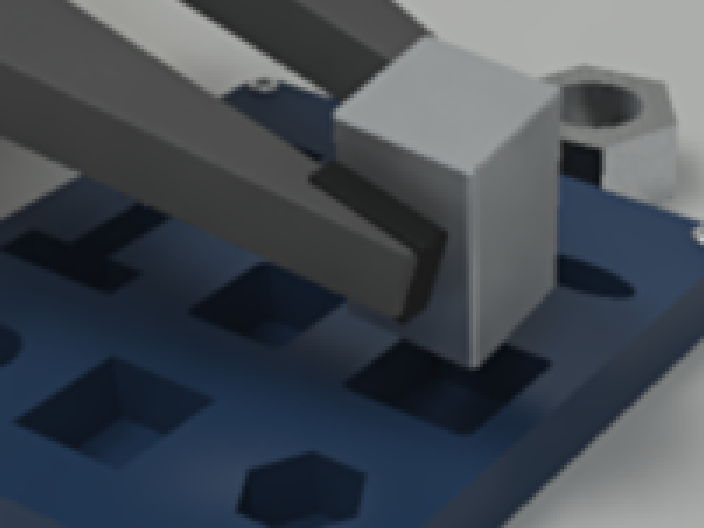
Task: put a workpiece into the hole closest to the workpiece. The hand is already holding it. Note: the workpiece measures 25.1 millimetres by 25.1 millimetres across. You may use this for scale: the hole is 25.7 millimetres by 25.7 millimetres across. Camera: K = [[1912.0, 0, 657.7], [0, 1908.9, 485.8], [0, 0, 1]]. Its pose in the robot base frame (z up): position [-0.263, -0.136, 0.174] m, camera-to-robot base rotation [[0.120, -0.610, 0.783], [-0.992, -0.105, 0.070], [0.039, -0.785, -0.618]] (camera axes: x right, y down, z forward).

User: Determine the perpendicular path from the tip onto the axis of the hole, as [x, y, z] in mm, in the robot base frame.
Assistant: [-3.8, 0.2, 0.0]

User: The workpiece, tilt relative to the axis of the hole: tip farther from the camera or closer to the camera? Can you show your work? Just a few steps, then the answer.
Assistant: Tip at (452, 298)
30 mm back along its center line: (449, 150)
If it were straight, that would be at (447, 133)
The difference has a component of 15.2 px closer to the camera
At about 3.13 px/mm, that's 15.2 / 3.13 = 4.9 mm
Its back end leans asin(4.9 / 30) = 9° that way, so its tip points farther from the camera
Answer: farther

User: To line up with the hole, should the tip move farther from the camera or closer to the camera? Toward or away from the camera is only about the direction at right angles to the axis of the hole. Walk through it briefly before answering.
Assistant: Tip at (452, 298), hole at (448, 374)
Gap along the axis ≈ 12.4 mm
Pushed straight in, it lands at (454, 361)
Its miss has a component of 12.5 px farther from the camera
Scale that way ≈ 3.43 px/mm
Offset = 12.5 / 3.43 = 3.6 mm
Answer: closer

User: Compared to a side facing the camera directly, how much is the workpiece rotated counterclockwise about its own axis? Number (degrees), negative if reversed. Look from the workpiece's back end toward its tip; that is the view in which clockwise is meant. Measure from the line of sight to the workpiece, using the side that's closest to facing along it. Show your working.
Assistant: Across its tip, its midline runs from (391, 271) to (515, 326)
Square to the camera, that would run from (377, 299) to (526, 298)
So it's rolled about 34° clockwise
Answer: -34

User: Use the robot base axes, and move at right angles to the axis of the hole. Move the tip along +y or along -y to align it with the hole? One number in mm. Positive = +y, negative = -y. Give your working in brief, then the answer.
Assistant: Move right ≈ -1.0 mm, along [0.22, -0.98, 0.00]
Move farther from the camera ≈ -3.6 mm, along [0.98, 0.22, 0.00]
y: -1.0 × -0.98 + -3.6 × 0.22 = 0.2 mm
Answer: 0.2

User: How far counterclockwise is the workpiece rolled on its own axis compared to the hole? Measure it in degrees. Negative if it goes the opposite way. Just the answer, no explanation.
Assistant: 2

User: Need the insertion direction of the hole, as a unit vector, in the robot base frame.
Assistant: [0.00, 0.00, -1.00]

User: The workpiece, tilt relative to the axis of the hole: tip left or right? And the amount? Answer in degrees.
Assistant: left, 1 degree

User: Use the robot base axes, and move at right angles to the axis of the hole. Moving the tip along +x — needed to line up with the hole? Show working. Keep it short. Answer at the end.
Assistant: Move right ≈ -1.0 mm, along [0.22, -0.98, 0.00]
Move farther from the camera ≈ -3.6 mm, along [0.98, 0.22, 0.00]
x: -1.0 × 0.22 + -3.6 × 0.98 = -3.7 mm
Answer: no
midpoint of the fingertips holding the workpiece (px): (489, 233)
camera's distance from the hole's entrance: 31.9 cm
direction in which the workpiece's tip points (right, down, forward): [-0.07, 0.68, 0.73]
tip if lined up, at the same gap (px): (446, 311)
